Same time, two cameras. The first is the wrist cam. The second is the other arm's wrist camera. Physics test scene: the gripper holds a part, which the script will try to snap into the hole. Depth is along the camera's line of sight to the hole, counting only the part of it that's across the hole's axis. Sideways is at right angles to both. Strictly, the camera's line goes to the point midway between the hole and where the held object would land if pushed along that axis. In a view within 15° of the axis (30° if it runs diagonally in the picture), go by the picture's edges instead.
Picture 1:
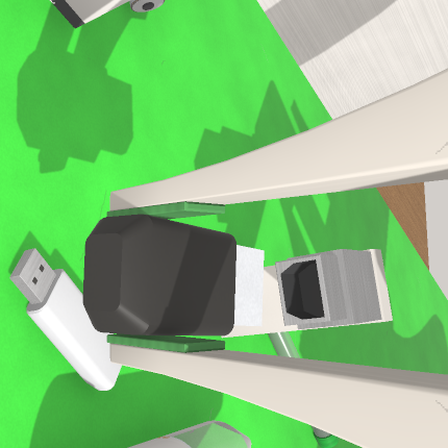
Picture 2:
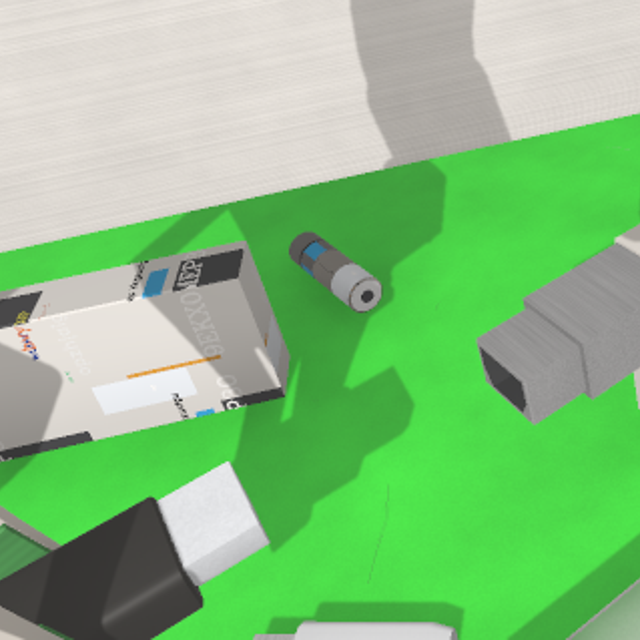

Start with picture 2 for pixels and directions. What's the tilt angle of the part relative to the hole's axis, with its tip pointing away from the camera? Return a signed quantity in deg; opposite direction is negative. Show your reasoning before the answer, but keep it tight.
If it were straight, the part would be seen about 86° from end-on
It's seen about 91° from end-on
Its back end leans 91 - 86 = 5° farther from the camera, so its tip points closer to the camera
Final answer: -5

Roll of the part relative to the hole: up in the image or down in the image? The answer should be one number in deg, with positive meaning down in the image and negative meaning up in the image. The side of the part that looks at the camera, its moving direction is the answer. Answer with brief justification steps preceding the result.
Across its tip, its midline runs from (237, 475) to (267, 537)
Matched to the hole, that would run from (239, 479) to (265, 533)
So it's rolled about 9° down in the image
Final answer: 9

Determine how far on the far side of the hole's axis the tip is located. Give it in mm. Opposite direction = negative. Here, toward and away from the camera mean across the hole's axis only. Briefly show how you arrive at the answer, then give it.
Picture 2: tip at (252, 505), hole at (504, 381)
Picture 1: tip at (241, 288), hole at (301, 290)
Let g be the gap along the axis, d the offset away from picture 2's camera, and s the offset downward in picture 2
s ≈ -6.6 mm
In picture 2 it looks 59.3 mm out along the axis: 0.95 g + 0.32 d = 59.3
In picture 1 it looks -1.2 mm across the axis (down is positive): -0.64 d + 0.77 s = -1.2
Solving: g = 64.5 mm, d = -6.1 mm
Final answer: -6.1

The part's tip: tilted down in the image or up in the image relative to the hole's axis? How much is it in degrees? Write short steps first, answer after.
Tip at (252, 505)
30 mm back along its center line: (110, 589)
If it were straight, that would be at (110, 593)
The difference has a component of 3.1 px up in the image
At about 5.01 px/mm, that's 3.1 / 5.01 = 0.6 mm
Its back end leans asin(0.6 / 30) = 1° that way, so its tip points down in the image
Final answer: Down, 1°

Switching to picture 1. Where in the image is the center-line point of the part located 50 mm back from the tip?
(118, 274)

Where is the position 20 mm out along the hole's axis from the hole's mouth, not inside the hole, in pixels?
(277, 291)

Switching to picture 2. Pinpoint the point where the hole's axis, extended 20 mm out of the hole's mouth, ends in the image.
(436, 424)

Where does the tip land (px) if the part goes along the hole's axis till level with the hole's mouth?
(497, 355)

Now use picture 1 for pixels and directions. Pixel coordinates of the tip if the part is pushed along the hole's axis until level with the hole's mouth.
(328, 285)

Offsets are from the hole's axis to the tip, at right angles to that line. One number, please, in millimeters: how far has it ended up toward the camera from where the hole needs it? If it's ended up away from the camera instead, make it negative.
+8.7 mm

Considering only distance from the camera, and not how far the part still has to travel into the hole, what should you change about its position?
Move it farther from the camera
